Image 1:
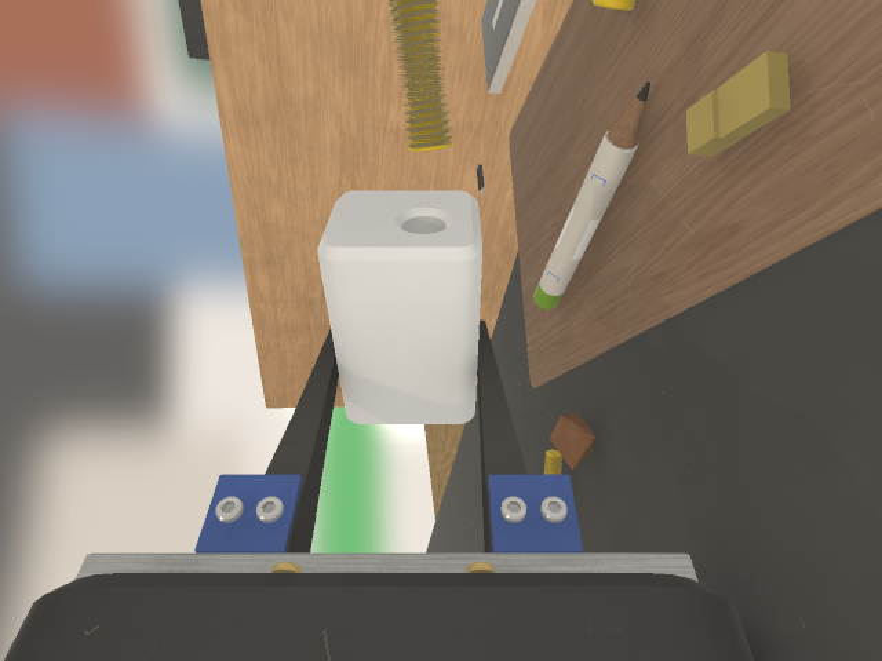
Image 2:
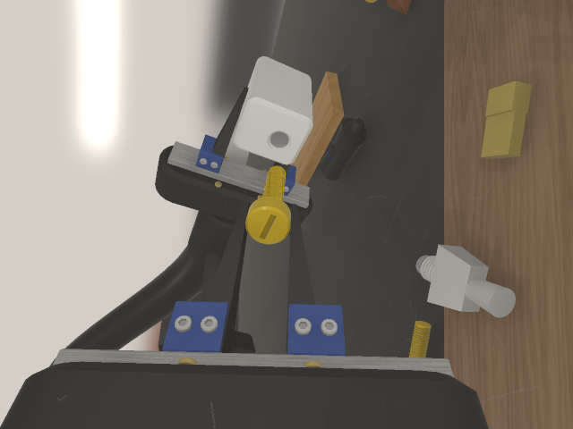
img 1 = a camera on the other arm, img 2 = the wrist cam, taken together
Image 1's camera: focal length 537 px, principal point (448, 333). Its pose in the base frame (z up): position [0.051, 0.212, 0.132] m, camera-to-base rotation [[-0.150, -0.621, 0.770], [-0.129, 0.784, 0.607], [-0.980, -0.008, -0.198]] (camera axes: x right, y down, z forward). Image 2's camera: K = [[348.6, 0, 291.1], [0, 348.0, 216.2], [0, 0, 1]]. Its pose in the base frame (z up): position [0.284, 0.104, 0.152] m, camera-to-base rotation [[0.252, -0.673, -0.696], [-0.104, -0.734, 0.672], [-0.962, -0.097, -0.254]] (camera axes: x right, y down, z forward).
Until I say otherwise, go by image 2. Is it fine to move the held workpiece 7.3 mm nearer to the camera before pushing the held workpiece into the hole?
No. Swing the held workpiece's tail end 2° to the right and 14° further from the camera, pivoting on its leading end. Then make that move, and guide it straight in.
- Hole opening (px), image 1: (423, 220)
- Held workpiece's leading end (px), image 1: (430, 148)
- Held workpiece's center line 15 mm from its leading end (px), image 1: (421, 69)
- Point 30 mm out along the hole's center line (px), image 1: (419, 90)
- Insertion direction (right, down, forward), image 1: [0.00, 0.78, 0.63]
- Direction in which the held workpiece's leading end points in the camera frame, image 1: [0.11, 0.89, 0.43]
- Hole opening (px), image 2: (279, 141)
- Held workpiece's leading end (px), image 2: (277, 173)
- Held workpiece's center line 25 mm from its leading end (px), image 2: (273, 194)
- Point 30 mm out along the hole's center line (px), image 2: (276, 174)
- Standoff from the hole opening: 20.3 mm
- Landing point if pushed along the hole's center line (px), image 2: (278, 152)
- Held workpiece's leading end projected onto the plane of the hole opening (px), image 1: (432, 233)
